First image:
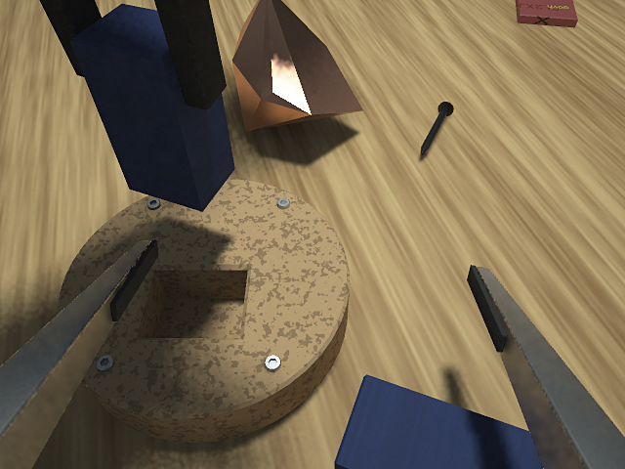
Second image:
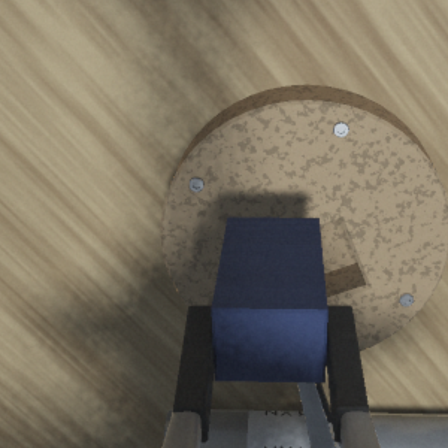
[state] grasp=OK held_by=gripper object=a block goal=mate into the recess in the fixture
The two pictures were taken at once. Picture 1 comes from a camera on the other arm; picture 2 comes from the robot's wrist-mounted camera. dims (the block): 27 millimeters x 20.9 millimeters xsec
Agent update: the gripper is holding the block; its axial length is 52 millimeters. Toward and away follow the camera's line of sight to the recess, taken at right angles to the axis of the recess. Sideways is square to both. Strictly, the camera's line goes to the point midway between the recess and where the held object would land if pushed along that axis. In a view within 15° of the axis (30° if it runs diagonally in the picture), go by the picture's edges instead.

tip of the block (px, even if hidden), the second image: (273, 248)
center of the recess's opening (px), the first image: (194, 300)
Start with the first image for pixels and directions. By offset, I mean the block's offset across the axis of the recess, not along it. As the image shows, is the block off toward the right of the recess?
Yes
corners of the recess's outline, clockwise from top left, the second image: (250, 253), (340, 221), (366, 286), (279, 315)
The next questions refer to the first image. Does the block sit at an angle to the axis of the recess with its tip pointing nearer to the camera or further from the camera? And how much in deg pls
0 degrees
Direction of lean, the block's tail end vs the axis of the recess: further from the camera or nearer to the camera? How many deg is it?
0 degrees
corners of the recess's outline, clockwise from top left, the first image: (153, 267), (247, 267), (239, 335), (135, 335)
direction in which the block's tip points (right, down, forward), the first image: [0.02, 0.66, 0.75]
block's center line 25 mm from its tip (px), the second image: (271, 290)
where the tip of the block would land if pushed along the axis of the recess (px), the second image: (275, 208)
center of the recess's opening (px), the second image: (309, 270)
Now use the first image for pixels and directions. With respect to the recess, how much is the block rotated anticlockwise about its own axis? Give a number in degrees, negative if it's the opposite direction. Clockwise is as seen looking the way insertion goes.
-22
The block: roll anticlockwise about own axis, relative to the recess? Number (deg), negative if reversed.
-22
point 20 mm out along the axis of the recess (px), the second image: (310, 299)
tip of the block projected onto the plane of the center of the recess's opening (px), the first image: (200, 240)
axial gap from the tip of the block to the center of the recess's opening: 29.8 mm
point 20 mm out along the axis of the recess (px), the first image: (181, 263)
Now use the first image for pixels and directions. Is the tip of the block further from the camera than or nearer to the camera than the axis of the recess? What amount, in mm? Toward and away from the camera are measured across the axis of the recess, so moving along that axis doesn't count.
further, 25.2 mm
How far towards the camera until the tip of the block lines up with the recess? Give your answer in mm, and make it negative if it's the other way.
25.2
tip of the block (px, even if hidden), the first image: (183, 180)
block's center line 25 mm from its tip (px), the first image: (165, 117)
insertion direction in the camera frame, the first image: [0.02, 0.66, 0.75]
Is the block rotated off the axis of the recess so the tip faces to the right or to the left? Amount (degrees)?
0 degrees
